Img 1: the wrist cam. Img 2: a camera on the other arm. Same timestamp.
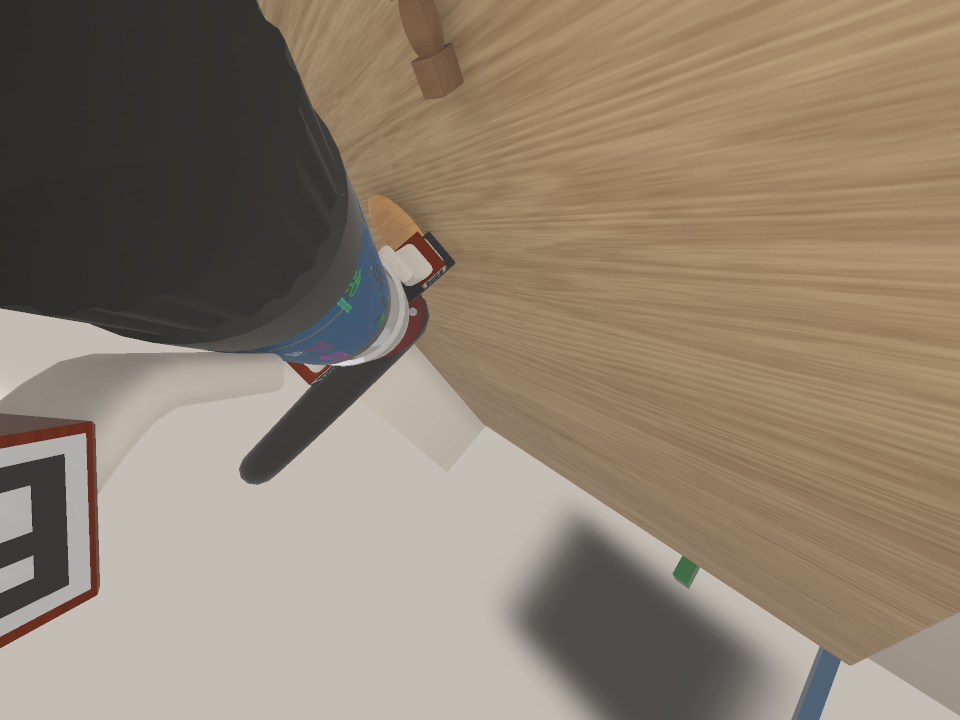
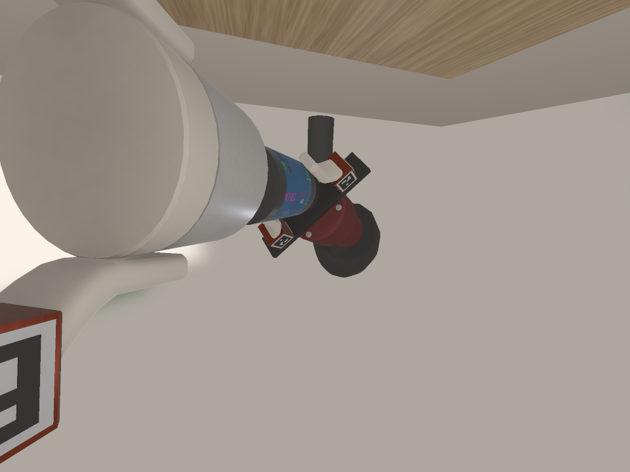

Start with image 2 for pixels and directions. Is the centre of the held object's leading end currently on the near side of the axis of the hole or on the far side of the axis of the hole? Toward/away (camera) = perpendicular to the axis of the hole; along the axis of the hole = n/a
far side
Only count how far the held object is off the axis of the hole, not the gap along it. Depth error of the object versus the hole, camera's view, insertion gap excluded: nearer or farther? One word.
farther
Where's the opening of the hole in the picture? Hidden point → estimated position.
(202, 171)
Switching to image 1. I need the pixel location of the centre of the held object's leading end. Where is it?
(324, 300)
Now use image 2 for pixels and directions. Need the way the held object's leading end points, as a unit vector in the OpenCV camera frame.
[-0.29, 0.16, -0.94]
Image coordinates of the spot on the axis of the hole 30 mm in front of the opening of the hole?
(246, 183)
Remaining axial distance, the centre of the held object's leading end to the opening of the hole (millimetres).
28 mm
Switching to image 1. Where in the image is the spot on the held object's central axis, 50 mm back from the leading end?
(232, 227)
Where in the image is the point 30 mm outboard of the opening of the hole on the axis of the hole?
(316, 291)
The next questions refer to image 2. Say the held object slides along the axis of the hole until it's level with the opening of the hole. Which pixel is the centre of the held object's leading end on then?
(195, 172)
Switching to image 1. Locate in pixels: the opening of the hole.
(341, 303)
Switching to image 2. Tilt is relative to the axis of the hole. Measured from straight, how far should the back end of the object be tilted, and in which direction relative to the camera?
3.4°, away from the camera
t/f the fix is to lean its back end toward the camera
false
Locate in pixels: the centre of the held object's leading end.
(239, 183)
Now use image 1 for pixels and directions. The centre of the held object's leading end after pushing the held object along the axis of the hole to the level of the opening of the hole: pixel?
(345, 309)
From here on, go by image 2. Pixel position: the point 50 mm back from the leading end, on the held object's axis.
(283, 187)
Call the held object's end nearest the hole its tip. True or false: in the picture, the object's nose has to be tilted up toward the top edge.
True
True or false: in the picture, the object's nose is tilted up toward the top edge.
False
